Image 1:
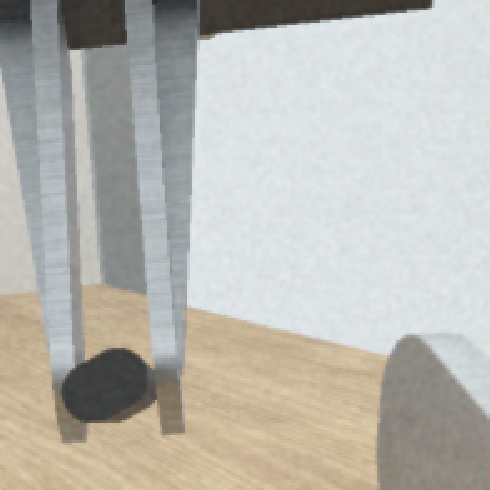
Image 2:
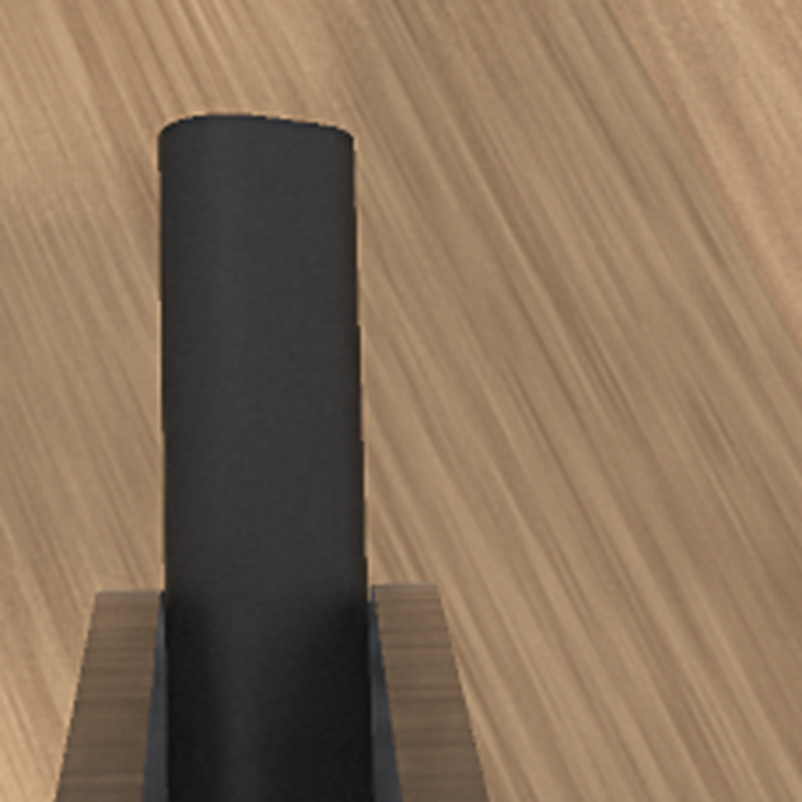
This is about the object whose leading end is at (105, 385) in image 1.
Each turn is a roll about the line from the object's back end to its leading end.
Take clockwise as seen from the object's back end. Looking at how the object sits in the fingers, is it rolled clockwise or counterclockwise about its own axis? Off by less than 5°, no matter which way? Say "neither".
clockwise

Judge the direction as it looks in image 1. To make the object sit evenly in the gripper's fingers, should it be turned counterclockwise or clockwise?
clockwise

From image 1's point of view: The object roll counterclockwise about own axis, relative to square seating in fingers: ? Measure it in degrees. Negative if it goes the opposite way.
+24

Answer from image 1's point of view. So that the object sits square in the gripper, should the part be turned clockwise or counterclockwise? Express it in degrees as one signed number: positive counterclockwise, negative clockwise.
-24
